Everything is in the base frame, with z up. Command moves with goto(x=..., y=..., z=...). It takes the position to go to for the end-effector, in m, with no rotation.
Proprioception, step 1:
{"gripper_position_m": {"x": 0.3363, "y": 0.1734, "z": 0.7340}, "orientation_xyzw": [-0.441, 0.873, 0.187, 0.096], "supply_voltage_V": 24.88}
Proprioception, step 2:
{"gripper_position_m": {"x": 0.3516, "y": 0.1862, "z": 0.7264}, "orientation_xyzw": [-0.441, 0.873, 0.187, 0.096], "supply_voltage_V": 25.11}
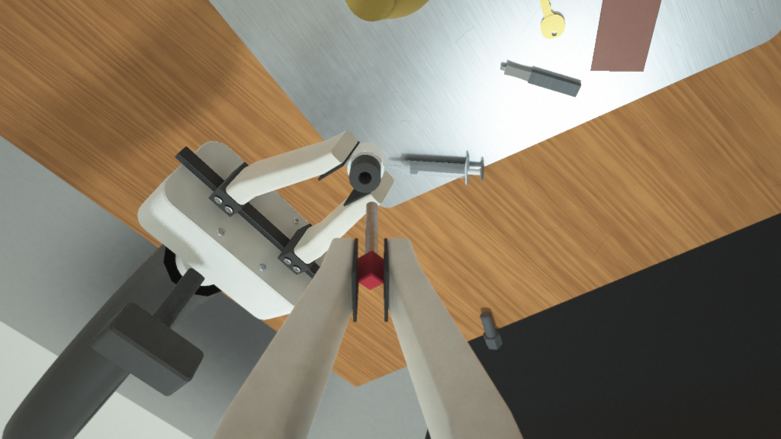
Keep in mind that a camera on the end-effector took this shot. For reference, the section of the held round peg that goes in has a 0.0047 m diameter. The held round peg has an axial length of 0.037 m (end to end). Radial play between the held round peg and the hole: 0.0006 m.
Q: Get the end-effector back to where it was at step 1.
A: goto(x=0.3363, y=0.1734, z=0.7340)
